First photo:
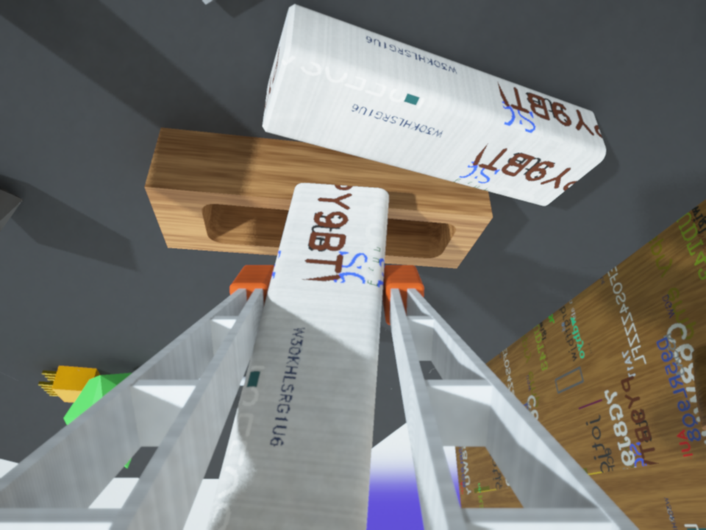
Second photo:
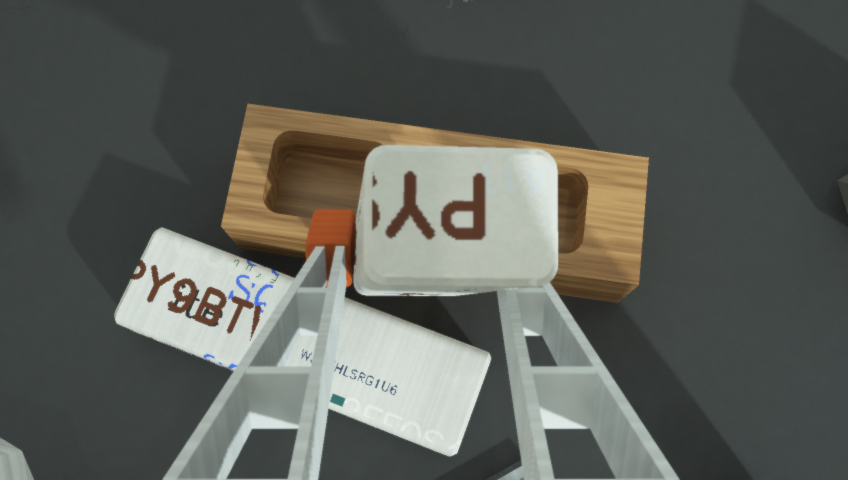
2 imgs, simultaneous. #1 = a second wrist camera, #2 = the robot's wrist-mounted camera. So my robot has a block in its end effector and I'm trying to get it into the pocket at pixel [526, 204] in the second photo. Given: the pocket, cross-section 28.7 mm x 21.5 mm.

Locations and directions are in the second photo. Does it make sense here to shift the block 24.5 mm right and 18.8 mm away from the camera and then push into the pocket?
No. Swing the block's back end 7° left and 9° away from the camera, pivoting on its tip. Turn it 8° clockwise, as seen from its back end. Then make that move, and push it straight in.
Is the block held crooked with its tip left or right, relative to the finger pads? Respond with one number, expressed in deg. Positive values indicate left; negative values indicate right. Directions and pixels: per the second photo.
+5
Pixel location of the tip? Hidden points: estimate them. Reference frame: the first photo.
(342, 208)
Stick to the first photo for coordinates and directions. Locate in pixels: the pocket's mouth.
(252, 227)
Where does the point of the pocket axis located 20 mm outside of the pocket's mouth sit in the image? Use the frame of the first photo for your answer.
(245, 285)
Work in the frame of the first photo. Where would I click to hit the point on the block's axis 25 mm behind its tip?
(331, 278)
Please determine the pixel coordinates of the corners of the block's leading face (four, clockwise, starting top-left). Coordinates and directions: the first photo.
(298, 183), (385, 189), (382, 231), (302, 225)
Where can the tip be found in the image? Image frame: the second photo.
(408, 256)
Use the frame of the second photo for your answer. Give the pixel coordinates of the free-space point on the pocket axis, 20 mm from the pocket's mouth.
(537, 176)
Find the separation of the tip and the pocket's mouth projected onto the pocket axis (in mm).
2.6
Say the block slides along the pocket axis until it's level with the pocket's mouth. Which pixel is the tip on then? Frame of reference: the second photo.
(409, 259)
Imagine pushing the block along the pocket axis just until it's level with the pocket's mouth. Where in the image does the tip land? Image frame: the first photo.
(342, 200)
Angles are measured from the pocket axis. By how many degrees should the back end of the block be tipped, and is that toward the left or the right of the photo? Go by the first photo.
7°, toward the right.
